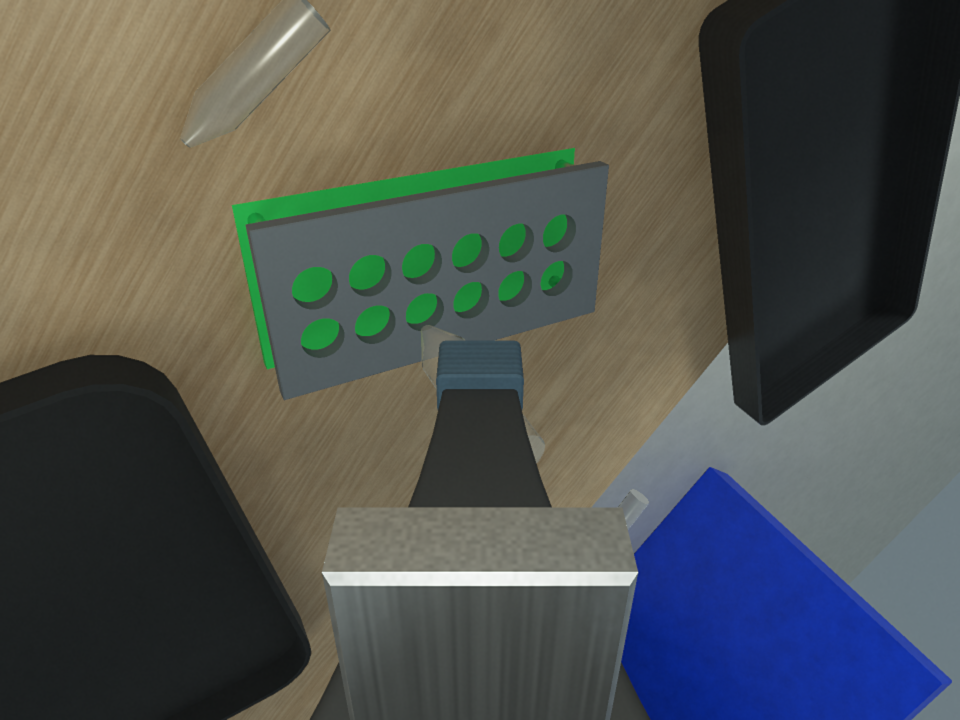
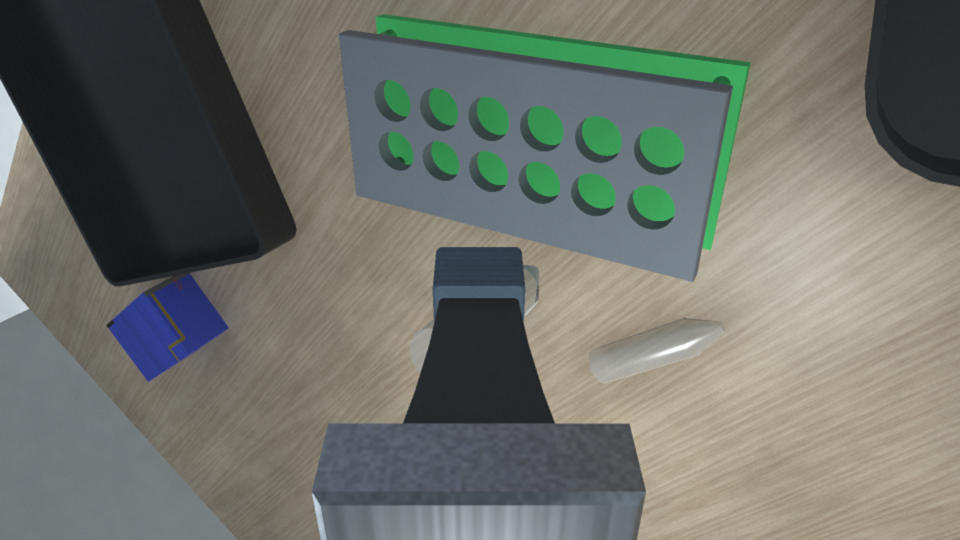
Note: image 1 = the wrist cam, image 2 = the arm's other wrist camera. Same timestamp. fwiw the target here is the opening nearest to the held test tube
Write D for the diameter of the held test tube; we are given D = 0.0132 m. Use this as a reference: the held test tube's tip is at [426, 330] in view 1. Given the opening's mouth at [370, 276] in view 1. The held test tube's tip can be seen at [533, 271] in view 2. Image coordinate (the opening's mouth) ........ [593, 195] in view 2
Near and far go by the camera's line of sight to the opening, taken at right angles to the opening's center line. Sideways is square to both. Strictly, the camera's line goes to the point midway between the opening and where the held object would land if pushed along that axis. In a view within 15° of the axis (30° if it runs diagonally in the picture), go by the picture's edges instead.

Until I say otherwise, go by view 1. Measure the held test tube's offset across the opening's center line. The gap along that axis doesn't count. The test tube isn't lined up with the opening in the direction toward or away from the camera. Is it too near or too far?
Too near
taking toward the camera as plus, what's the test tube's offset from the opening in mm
+2 mm
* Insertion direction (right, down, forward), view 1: [-0.47, -0.48, 0.74]
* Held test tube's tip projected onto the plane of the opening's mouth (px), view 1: [369, 268]
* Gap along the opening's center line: 43 mm
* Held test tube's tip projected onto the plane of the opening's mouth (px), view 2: [592, 202]
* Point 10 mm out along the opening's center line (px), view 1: [382, 288]
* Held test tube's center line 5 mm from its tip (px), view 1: [434, 341]
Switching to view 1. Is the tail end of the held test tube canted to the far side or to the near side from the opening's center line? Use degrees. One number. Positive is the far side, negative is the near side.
7
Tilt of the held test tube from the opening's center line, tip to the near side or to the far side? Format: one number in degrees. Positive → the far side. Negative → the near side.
-7
